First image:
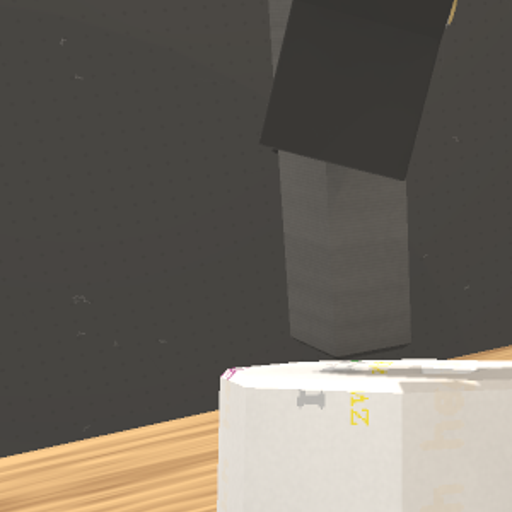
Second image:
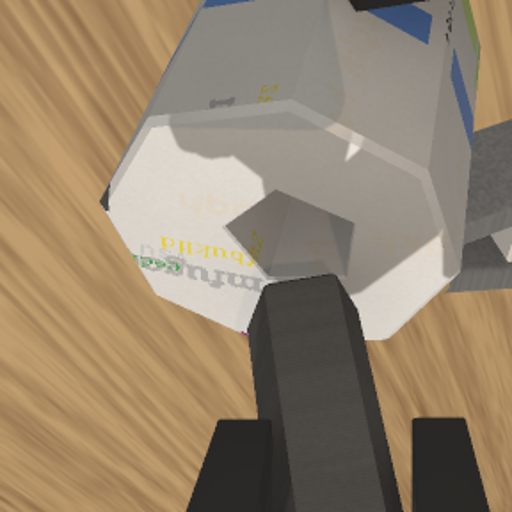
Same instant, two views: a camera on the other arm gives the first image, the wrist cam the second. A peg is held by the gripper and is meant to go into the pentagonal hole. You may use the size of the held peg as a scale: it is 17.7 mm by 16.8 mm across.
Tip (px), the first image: [356, 339]
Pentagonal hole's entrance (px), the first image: [419, 369]
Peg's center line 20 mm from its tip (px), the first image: [349, 204]
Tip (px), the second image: [301, 303]
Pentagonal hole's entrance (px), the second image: [293, 240]
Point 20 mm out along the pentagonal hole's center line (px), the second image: [263, 349]
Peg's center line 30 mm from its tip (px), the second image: [333, 488]
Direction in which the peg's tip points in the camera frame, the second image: [-0.20, -0.66, 0.72]
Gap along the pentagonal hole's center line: 5 mm
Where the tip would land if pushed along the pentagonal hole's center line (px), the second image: [306, 280]
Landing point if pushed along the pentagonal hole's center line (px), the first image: [356, 370]
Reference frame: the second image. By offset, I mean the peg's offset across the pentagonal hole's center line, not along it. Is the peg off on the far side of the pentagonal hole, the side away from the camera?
Yes
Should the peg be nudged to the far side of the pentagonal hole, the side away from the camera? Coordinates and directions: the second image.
No
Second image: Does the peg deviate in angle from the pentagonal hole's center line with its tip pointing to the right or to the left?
Left
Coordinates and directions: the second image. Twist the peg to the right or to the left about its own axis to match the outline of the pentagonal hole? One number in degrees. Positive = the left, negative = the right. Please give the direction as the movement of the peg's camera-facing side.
-25
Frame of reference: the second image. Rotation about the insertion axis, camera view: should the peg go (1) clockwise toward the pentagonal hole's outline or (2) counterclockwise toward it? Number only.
1
